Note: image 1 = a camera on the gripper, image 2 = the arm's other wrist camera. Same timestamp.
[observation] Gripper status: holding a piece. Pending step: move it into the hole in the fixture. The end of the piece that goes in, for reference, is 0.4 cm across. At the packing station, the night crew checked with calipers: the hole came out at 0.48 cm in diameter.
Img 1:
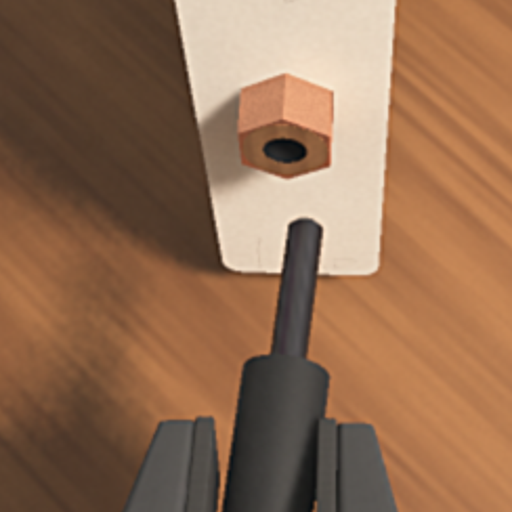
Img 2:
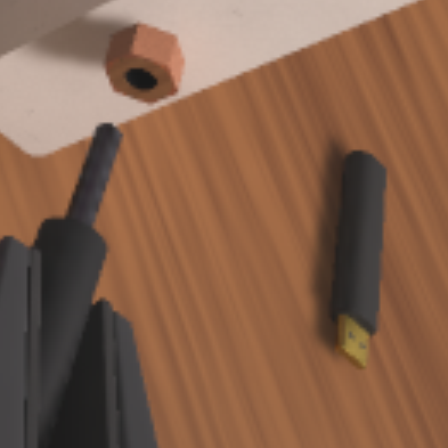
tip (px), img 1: (306, 223)
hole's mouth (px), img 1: (285, 150)
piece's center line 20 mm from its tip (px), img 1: (283, 390)
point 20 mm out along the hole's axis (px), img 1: (274, 321)
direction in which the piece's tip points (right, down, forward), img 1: [0.11, -0.94, 0.33]
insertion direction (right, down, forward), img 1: [0.04, -0.94, 0.33]
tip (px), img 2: (110, 129)
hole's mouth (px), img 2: (140, 79)
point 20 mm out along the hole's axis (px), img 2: (109, 205)
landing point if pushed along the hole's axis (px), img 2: (116, 103)
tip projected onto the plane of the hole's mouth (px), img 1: (308, 188)
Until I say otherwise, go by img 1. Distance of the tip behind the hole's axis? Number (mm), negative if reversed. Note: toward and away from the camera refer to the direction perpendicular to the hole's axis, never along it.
7.0
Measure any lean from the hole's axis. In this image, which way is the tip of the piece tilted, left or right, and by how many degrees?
Right, 4 degrees
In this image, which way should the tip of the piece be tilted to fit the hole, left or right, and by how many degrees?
Left, 4 degrees
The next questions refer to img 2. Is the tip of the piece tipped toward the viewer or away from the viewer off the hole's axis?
away
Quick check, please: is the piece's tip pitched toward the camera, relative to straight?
No
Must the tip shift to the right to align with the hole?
yes
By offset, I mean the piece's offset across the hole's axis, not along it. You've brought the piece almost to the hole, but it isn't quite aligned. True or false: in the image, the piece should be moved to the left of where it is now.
False
